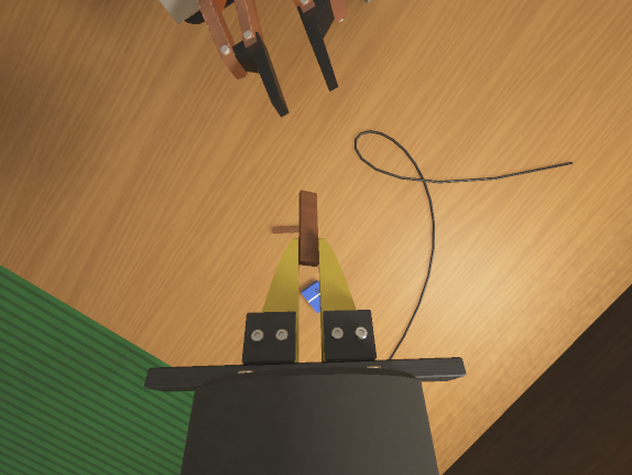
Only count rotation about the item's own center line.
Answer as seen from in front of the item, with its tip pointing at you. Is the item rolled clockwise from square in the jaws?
No
